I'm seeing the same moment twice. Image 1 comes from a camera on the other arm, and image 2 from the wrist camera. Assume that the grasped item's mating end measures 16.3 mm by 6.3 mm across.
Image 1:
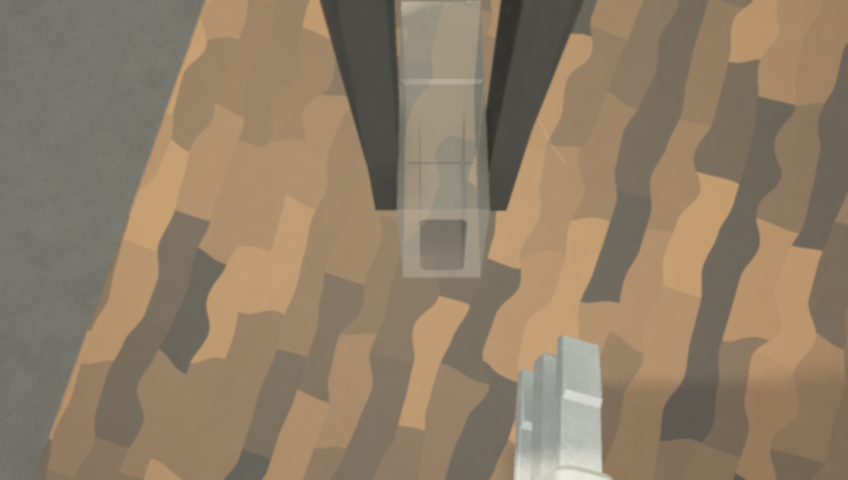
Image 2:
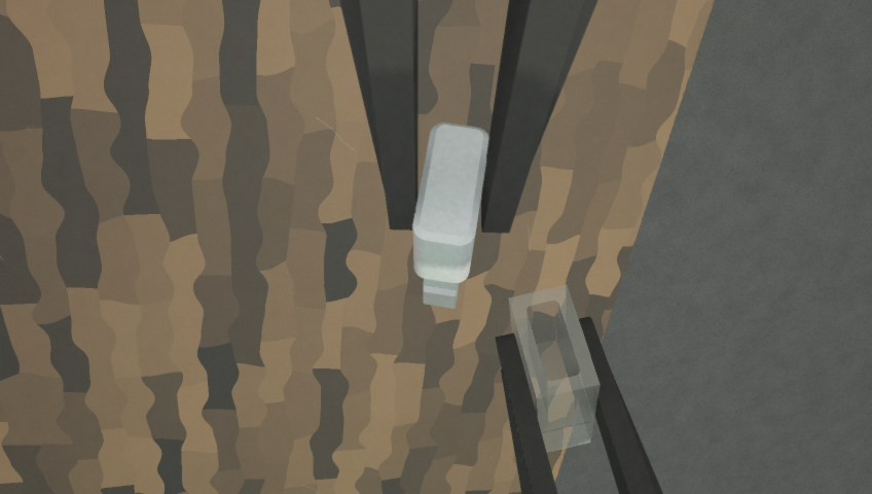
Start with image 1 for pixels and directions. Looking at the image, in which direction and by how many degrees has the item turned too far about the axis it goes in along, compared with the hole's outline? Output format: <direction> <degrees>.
clockwise 20.4

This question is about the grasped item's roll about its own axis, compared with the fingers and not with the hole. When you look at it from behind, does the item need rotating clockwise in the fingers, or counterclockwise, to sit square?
counterclockwise

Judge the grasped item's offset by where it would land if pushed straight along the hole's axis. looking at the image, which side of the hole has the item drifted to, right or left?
right

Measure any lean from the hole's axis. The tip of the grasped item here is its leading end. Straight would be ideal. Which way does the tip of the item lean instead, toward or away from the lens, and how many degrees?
Away from the lens, 10.0°

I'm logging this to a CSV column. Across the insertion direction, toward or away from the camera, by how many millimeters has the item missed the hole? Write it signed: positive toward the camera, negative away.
-15

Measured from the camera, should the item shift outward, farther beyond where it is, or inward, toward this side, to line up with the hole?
Inward

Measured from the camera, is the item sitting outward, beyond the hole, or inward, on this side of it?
Outward

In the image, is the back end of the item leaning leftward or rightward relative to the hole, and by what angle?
Leftward, 5.5°

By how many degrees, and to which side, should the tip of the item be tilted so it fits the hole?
5.5° to the left

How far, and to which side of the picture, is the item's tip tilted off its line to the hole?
5.5° to the right
